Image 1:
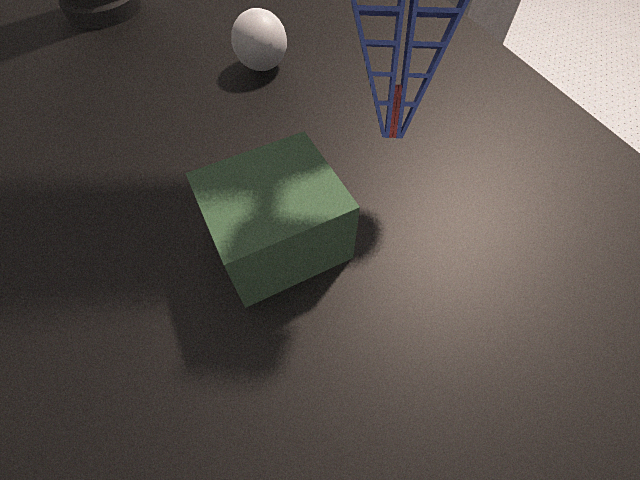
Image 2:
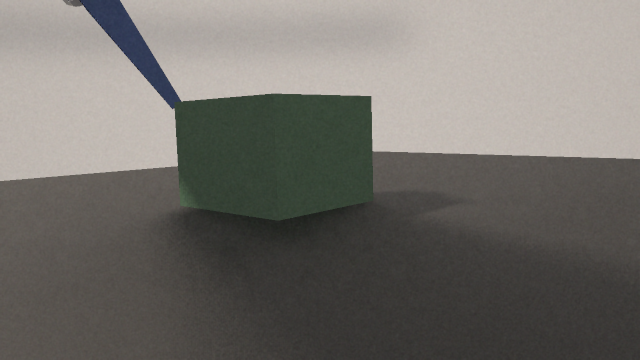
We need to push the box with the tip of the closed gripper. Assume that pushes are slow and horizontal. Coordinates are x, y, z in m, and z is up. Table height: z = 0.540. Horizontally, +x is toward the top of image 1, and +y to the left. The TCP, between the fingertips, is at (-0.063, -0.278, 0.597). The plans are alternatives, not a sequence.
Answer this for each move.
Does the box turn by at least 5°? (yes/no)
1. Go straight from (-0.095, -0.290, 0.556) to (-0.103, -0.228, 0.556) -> no
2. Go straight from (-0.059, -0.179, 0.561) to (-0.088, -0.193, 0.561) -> no
